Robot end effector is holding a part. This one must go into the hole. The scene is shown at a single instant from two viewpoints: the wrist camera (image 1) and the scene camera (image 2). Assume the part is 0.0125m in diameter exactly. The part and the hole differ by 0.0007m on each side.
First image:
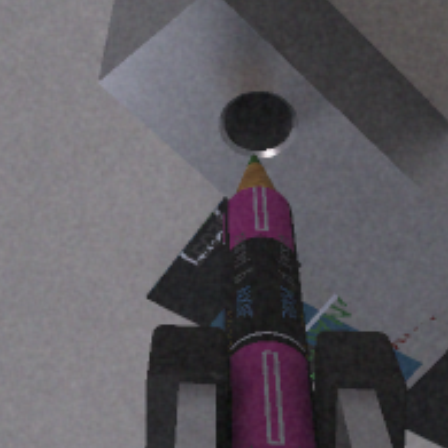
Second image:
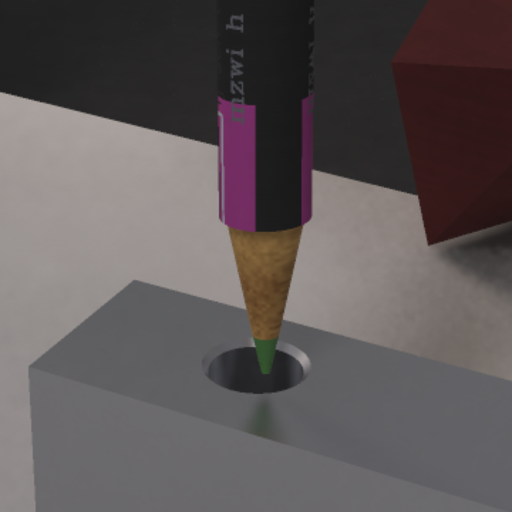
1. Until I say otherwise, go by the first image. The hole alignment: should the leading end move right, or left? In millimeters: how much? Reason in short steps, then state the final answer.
Leading end at [254, 157], hole at [258, 125]
Gap along the axis ≈ 2.4 mm
Pushed straight in, it lands at [253, 150]
Its miss has a component of 5.9 px left
Scale that way ≈ 5.02 px/mm
Offset = 5.9 / 5.02 = 1.2 mm
Answer: 1.2 mm right
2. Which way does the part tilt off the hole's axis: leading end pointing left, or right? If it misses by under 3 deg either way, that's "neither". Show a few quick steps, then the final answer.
Leading end at [254, 157]
50 mm back along its center line: [263, 303]
If it were straight, that would be at [262, 330]
The difference has a component of 2.5 px right
At about 6.29 px/mm, that's 2.5 / 6.29 = 0.4 mm
Its back end leans asin(0.4 / 50) = 0° that way
Answer: neither
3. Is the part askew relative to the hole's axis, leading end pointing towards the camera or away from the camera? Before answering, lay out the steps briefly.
If it were straight, the part would be seen about 34° from end-on
It's seen about 27° from end-on
Its back end leans 34 - 27 = 7° towards the camera, so its leading end points away from the camera
Answer: away
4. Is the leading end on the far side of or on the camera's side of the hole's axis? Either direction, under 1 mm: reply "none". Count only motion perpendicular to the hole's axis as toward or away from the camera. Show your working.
The first image: leading end at [254, 157], hole at [258, 125]
The second image: leading end at [265, 372], hole at [256, 364]
Let g be the gap along the axis, d the offset away from the first image's camera, and s the offset to the right in the first image
s ≈ -1.2 mm
In the first image it looks 6.4 mm out along the axis: 0.53 g + 0.85 d = 6.4
In the second image it looks -1.0 mm out along the axis: 0.86 g - 0.47 d + 0.21 s = -1.0
Solving: g = 2.4 mm, d = 6.0 mm
Answer: far side
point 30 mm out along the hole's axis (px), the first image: [263, 215]
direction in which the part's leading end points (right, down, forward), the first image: [0.05, -0.35, 0.94]
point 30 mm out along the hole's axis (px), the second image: [262, 173]
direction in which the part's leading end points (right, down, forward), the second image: [0.05, 0.87, 0.49]
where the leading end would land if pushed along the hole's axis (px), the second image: [265, 387]
